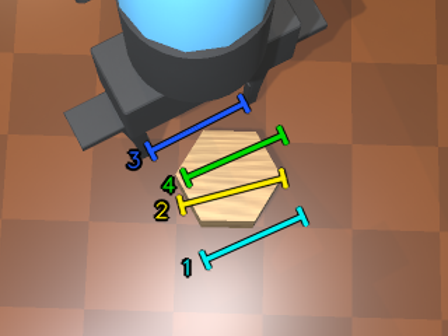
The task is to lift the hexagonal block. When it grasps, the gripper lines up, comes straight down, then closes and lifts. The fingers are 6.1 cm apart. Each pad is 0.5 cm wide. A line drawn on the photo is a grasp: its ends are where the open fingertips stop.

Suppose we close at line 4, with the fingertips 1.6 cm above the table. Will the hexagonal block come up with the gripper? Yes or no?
No
